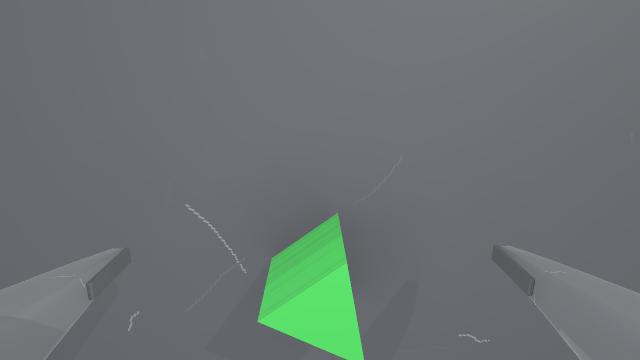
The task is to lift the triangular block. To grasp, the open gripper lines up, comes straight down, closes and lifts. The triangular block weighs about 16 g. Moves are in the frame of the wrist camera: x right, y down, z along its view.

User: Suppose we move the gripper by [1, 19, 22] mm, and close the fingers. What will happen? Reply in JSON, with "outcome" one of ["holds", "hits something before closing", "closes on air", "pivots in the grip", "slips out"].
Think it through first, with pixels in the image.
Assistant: Open fingertips: [167, 296] and [467, 293]
Their height above the table: 9 mm
Way in: clear.
The fingers overlap it by 28 mm from their tips.
Width at the pads: 15 mm
Once gripped, the pads press on it about 25° from head-on.
Weight: about 16 g
Center of mass: [321, 282], 11 mm horizontally from the middle of where it's gripped
The pads can hold that.
Answer: {"outcome": "holds"}

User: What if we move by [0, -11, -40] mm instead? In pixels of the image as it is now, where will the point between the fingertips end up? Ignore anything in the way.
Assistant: [309, 238]

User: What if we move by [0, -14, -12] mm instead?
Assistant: [312, 209]

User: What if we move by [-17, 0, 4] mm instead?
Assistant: [258, 250]

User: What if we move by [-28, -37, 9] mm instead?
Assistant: [227, 133]
